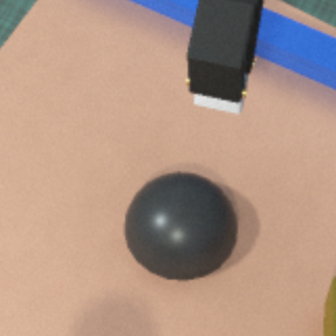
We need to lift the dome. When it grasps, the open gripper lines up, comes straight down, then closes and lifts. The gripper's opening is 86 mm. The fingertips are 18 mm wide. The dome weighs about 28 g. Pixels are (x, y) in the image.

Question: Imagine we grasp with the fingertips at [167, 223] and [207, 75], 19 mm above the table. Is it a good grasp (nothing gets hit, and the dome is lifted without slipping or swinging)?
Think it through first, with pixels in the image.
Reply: Way in: a finger hits the dome at [178, 220].
Answer: No.
